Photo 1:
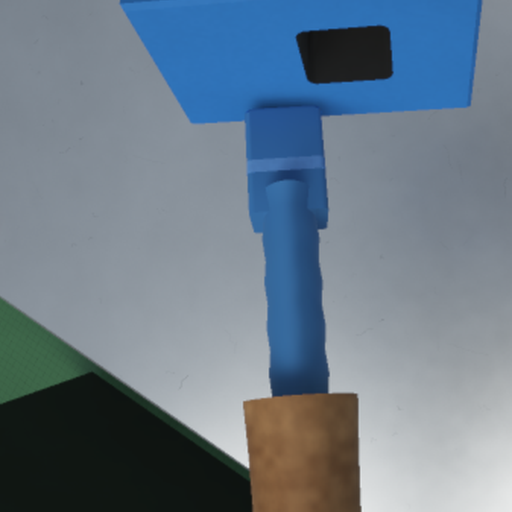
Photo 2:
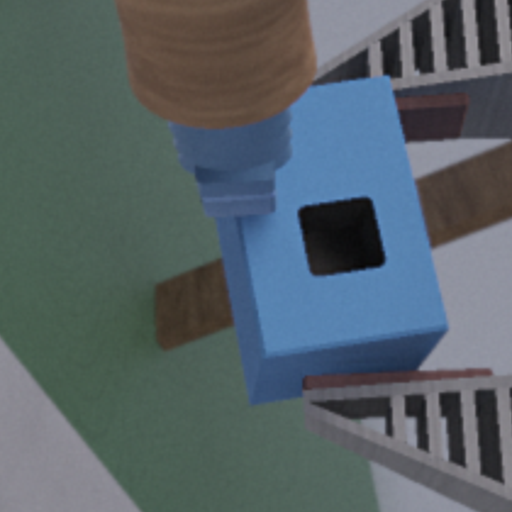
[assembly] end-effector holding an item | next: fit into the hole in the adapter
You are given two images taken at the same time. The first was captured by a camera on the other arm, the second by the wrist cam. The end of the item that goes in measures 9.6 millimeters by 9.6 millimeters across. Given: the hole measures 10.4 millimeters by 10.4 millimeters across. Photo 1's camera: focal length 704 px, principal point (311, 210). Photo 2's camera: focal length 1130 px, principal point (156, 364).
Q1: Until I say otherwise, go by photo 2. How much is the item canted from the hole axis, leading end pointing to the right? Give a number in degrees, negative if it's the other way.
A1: 5
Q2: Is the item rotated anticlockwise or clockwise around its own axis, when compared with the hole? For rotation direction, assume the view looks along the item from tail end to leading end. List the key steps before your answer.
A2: Across its leading end, its midline runs from (205, 184) to (273, 180)
Matched to the hole, that would run from (206, 188) to (273, 175)
So it's rolled about 8° clockwise
So: Clockwise
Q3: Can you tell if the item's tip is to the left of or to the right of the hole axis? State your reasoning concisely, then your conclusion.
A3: Leading end at (239, 182), hole at (341, 236)
Gap along the axis ≈ 1.0 mm
Pushed straight in, it lands at (239, 185)
Its miss has a component of 111.3 px to the left
Scale that way ≈ 7.5 px/mm
Offset = 111.3 / 7.5 = 14.8 mm
So: Left
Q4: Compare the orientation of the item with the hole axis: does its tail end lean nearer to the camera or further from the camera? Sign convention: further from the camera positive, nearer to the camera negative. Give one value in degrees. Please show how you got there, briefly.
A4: Leading end at (239, 182)
30 mm back along its center line: (225, 88)
If it were straight, that would be at (254, 65)
The difference has a component of 27.4 px nearer to the camera
At about 8.32 px/mm, that's 27.4 / 8.32 = 3.3 mm
Its tail end leans asin(3.3 / 30) = 6° that way, so its leading end points further from the camera
So: -6
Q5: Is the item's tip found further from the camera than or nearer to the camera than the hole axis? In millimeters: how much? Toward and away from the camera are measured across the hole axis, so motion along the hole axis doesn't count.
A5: 4.0 mm further
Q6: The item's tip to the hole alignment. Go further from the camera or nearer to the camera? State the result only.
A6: Nearer
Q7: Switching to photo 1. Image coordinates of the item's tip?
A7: (283, 122)
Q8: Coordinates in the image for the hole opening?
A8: (346, 56)
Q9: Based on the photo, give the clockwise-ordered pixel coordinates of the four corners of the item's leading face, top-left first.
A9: (245, 109), (318, 104), (318, 133), (251, 137)
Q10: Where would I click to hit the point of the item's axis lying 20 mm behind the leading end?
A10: (292, 271)
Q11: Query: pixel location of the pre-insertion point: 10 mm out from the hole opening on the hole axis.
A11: (346, 133)
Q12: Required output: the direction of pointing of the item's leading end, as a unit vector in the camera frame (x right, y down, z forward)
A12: [-0.07, -0.95, 0.29]
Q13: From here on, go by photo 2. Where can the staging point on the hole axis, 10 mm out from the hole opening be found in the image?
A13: (352, 206)
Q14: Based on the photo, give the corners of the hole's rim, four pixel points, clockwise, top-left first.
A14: (295, 206), (371, 194), (388, 266), (310, 278)
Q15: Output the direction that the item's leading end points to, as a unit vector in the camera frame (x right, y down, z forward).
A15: [0.12, 0.18, 0.98]
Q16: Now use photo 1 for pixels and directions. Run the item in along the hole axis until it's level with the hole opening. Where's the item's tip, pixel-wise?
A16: (284, 115)
